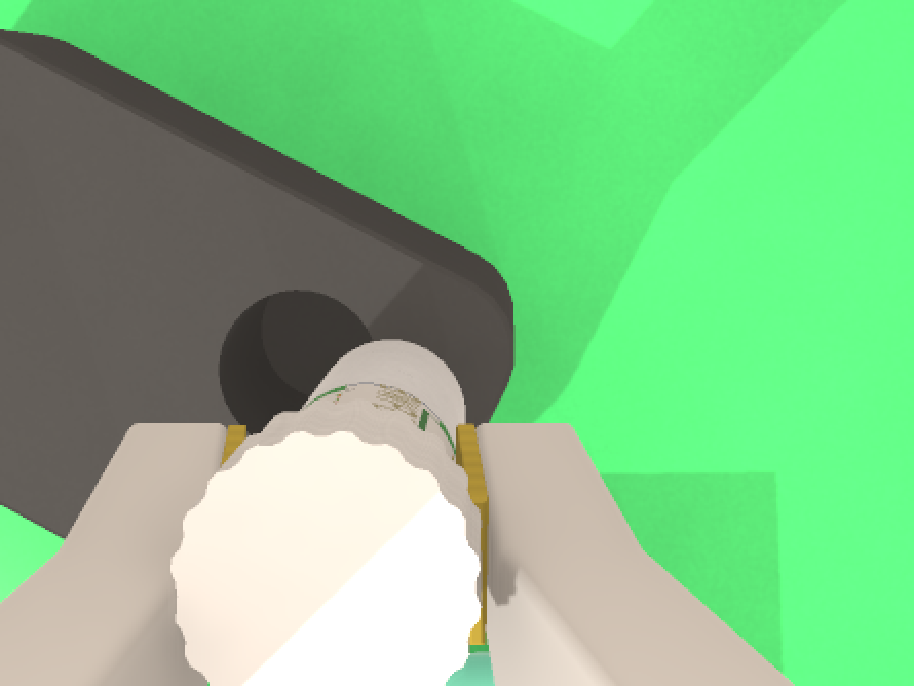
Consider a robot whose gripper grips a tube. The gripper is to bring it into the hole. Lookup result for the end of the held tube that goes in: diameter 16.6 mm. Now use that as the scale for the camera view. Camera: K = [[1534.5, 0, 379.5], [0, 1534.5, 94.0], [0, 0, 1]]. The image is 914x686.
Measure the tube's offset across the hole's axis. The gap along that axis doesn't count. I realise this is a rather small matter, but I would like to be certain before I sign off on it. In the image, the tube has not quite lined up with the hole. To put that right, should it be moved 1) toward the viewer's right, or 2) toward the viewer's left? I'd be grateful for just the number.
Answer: 2

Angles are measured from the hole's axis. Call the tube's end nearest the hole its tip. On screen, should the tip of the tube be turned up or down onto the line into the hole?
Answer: up

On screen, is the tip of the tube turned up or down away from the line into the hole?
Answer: down

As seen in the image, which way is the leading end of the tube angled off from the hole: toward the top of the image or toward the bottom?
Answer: bottom

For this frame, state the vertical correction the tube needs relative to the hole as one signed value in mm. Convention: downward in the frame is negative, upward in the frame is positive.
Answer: +4.1 mm
